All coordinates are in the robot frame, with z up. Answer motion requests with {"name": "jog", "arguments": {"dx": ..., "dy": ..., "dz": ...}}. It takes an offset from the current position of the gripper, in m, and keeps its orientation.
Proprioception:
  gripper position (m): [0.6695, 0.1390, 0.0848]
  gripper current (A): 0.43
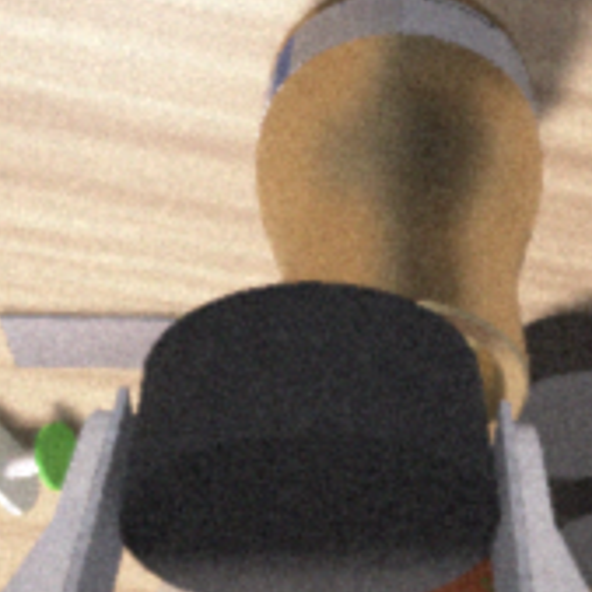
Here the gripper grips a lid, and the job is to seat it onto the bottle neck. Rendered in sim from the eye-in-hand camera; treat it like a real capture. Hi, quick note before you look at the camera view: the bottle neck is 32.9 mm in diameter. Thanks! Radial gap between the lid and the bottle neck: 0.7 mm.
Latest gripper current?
0.43 A
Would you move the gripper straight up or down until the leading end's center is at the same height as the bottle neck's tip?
{"name": "jog", "arguments": {"dx": 0.0000, "dy": 0.0000, "dz": -0.0105}}
